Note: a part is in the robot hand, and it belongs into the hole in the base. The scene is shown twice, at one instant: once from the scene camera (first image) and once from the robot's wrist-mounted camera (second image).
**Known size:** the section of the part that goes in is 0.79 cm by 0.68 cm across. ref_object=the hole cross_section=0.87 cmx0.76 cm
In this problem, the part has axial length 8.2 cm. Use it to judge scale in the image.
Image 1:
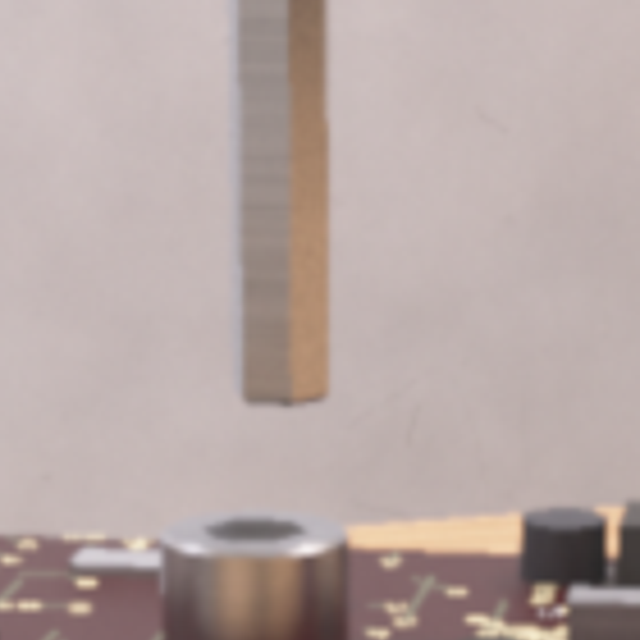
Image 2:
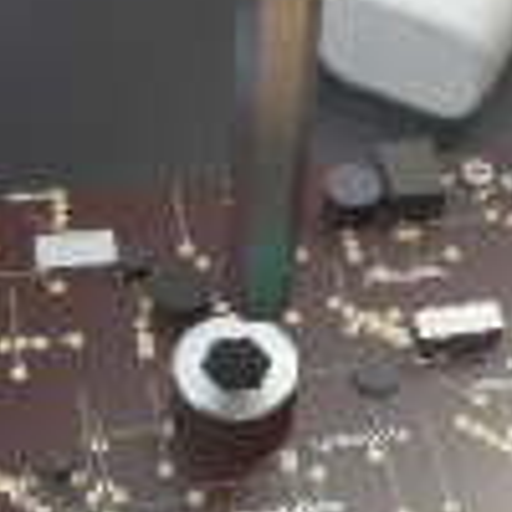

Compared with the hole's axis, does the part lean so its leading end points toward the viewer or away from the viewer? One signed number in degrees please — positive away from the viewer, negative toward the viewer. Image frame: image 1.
-1
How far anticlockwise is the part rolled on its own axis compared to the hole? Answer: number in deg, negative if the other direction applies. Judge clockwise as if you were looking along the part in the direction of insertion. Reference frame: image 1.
-7
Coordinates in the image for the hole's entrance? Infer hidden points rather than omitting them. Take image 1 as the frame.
(254, 530)
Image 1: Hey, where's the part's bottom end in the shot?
(280, 398)
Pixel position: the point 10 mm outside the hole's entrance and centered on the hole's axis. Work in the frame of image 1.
(253, 404)
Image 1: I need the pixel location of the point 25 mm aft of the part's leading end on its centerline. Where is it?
(277, 68)
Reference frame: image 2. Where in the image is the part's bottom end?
(258, 301)
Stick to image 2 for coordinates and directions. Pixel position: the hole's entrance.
(236, 363)
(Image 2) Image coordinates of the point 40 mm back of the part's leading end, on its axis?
(279, 24)
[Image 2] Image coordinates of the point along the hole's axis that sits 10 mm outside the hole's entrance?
(240, 310)
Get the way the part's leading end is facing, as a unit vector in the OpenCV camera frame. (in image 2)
[0.01, 0.77, 0.64]
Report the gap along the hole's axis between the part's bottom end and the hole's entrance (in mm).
10.4 mm
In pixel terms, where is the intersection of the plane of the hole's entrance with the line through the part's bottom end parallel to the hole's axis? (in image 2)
(252, 356)
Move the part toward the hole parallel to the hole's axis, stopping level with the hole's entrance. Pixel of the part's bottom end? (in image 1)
(281, 529)
